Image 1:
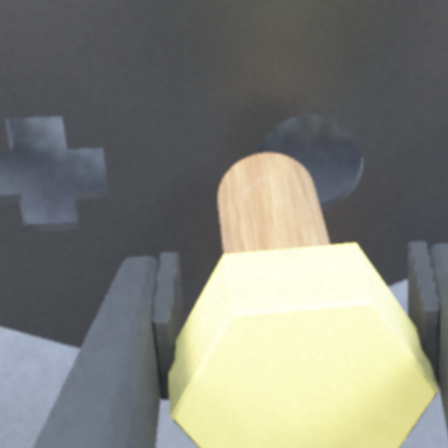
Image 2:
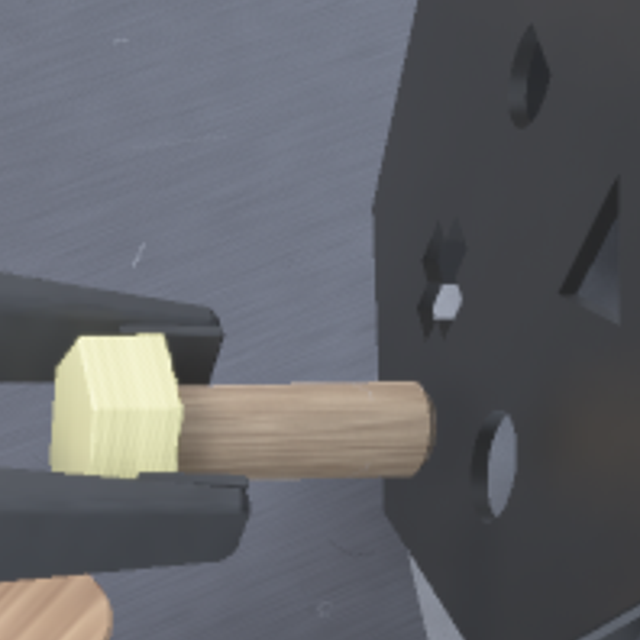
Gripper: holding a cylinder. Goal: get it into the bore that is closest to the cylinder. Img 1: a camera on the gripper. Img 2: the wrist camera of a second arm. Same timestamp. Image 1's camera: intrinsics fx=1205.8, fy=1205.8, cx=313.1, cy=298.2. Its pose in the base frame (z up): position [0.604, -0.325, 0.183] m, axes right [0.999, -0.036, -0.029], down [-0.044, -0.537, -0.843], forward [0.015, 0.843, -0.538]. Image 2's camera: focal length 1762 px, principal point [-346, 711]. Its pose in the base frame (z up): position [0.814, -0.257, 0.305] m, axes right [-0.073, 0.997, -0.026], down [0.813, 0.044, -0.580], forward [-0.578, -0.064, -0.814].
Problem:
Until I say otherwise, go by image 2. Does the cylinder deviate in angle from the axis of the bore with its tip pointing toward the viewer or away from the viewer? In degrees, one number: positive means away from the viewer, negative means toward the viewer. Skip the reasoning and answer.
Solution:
4
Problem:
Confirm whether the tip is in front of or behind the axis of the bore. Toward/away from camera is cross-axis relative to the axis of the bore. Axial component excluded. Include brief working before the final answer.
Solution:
Image 2: tip at [421, 429], bore at [492, 466]
Image 1: tip at [265, 191], bore at [309, 164]
Let g be the gap along the axis, d the offset away from image 2's camera, and s the offset downward in image 2
s ≈ -5.6 mm
In image 2 it looks 11.2 mm out along the axis: 0.93 g + 0.36 d = 11.2
In image 1 it looks -7.4 mm across the axis (right is positive): -0.73 d + 0.68 s = -7.4
Solving: g = 10.1 mm, d = 4.9 mm
Final answer: Behind
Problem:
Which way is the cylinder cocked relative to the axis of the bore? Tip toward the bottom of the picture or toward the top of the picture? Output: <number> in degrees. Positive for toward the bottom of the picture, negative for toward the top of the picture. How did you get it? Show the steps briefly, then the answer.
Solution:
Tip at [421, 429]
50 mm back along its center line: [116, 435]
If it were straight, that would be at [113, 418]
The difference has a component of 16.5 px toward the bottom of the picture
At about 6.13 px/mm, that's 16.5 / 6.13 = 2.7 mm
Its tail end leans asin(2.7 / 50) = 3° that way, so its tip points toward the top of the picture
Final answer: -3
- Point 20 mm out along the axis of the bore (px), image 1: [314, 221]
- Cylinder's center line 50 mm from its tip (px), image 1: [299, 369]
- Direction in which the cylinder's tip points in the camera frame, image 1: [-0.12, -0.52, 0.84]
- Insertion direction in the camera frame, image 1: [-0.04, -0.54, 0.84]
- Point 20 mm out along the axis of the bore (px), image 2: [366, 461]
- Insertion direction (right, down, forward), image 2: [1.00, 0.04, -0.06]
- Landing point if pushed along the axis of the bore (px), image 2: [484, 431]
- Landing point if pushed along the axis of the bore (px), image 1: [265, 164]
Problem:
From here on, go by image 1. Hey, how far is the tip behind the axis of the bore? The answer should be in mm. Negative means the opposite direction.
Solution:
-0.4
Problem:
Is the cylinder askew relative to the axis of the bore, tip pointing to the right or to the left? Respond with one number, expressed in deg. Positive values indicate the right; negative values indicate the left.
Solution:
-5
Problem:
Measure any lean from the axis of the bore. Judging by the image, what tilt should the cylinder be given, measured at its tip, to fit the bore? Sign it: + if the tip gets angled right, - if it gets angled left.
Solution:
5°
